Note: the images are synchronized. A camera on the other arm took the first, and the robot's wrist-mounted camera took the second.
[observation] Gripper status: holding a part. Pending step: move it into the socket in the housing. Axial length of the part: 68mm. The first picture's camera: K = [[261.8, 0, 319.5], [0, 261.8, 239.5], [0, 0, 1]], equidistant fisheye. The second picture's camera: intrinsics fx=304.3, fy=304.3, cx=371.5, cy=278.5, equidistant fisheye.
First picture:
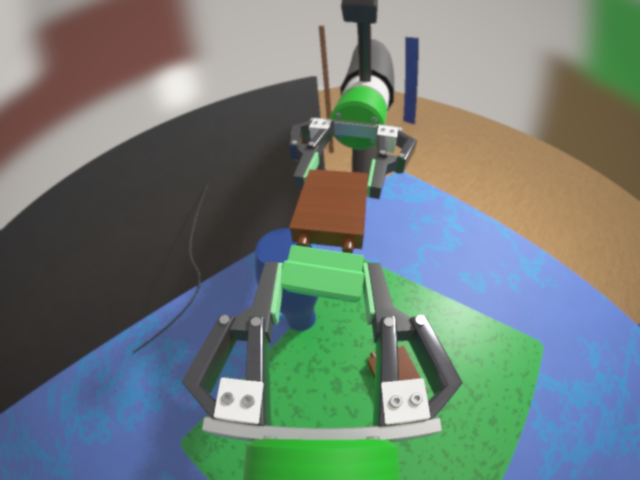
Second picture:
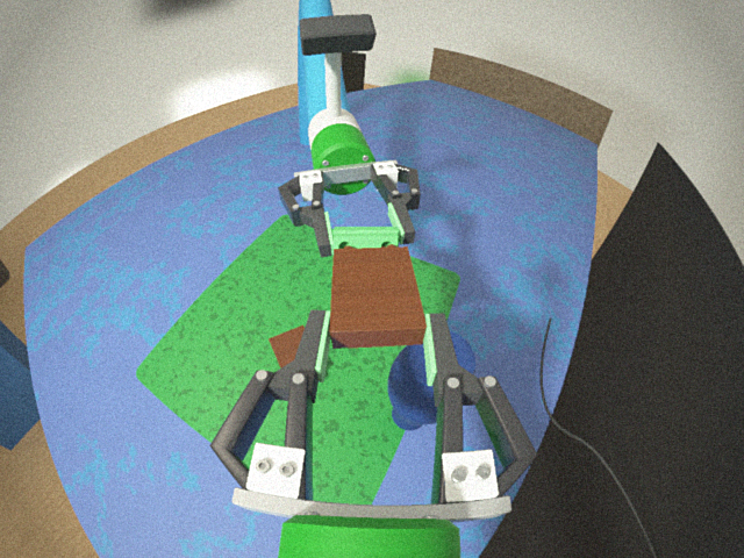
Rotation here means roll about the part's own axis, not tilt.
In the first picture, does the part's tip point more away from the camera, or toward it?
Toward
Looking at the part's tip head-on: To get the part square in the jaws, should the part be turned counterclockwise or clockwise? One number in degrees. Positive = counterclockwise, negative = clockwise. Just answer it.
0
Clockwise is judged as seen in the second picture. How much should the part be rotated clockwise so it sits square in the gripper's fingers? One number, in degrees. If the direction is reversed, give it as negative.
0
